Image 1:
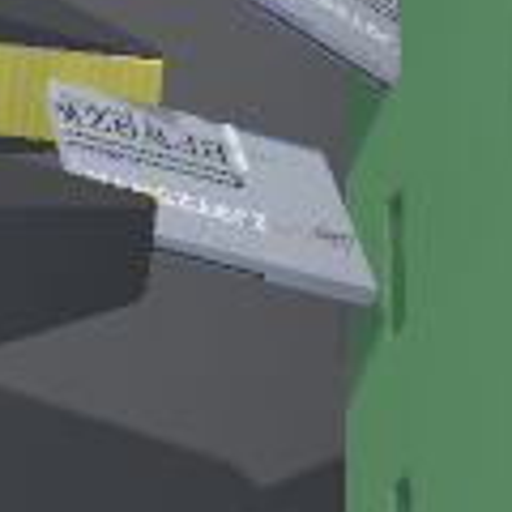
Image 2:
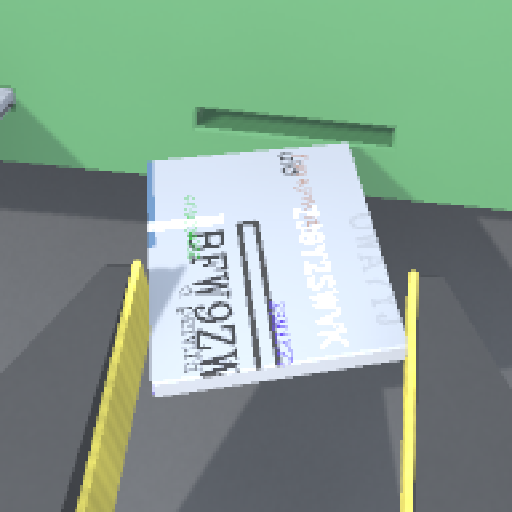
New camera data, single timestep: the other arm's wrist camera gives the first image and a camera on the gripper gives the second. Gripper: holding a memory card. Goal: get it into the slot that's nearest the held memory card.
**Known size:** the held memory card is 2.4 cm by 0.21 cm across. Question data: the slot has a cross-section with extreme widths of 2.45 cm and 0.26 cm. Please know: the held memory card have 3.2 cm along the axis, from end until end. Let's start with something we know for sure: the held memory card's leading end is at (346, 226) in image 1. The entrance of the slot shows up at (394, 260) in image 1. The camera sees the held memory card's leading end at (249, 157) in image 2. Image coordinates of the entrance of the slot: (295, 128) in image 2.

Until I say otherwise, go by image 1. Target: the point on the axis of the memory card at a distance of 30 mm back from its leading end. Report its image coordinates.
(83, 158)
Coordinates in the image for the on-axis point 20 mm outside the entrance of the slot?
(231, 161)
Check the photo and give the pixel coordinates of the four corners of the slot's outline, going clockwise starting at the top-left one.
(399, 185), (403, 323), (388, 340), (385, 202)
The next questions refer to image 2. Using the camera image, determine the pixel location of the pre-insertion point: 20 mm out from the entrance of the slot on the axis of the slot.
(276, 216)
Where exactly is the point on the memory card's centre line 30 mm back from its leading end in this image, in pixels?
(281, 355)
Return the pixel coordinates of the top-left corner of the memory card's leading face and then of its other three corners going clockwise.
(146, 160), (347, 141), (347, 155), (147, 174)
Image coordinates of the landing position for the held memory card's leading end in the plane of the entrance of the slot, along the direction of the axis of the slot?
(254, 140)
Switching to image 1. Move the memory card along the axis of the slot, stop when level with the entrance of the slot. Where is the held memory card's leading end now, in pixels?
(381, 247)
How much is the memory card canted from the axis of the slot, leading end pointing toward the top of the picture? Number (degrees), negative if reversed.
15
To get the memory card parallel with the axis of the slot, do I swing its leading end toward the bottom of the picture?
yes
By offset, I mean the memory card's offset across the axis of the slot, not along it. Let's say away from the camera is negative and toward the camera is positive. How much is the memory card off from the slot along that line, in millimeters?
-5.4 mm
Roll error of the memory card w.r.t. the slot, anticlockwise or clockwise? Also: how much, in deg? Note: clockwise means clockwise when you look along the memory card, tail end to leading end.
anticlockwise, 4°
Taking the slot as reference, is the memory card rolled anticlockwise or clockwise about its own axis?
anticlockwise
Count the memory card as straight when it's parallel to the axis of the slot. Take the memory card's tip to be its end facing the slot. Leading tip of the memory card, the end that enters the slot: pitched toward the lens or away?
Away
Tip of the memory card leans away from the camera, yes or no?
Yes
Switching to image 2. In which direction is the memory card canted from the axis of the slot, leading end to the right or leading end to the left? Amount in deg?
left, 16°
